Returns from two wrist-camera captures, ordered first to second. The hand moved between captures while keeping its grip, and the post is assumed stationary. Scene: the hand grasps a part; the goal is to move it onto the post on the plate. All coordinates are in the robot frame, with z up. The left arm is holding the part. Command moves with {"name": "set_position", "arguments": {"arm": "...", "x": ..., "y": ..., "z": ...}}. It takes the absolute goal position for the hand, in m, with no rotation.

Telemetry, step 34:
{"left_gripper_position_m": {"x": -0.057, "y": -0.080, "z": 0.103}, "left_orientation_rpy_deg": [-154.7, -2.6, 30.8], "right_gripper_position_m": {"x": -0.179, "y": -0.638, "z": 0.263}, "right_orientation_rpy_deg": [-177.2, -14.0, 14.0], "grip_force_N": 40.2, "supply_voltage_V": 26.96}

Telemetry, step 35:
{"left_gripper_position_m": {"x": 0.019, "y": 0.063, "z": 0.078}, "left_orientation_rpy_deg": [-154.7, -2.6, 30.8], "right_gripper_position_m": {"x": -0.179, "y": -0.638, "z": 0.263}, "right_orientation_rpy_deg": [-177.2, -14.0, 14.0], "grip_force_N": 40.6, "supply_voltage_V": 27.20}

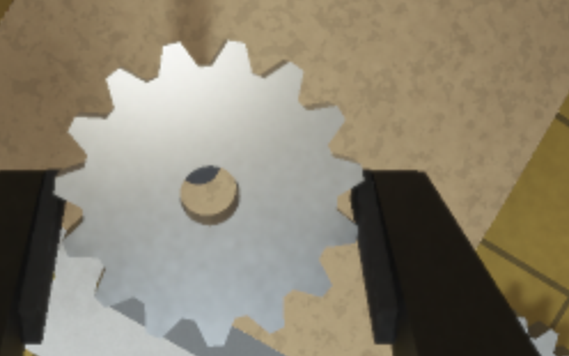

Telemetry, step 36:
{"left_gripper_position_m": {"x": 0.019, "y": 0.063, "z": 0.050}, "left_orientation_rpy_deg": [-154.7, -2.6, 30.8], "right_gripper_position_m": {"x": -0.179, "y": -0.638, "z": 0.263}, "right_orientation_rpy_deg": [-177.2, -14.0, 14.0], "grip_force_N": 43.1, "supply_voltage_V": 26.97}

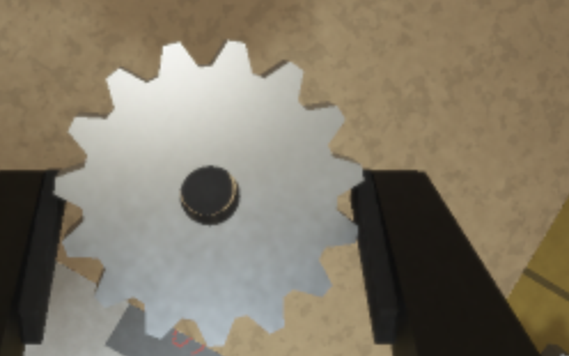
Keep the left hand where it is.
{"name": "set_position", "arguments": {"arm": "left", "x": 0.019, "y": 0.063, "z": 0.050}}
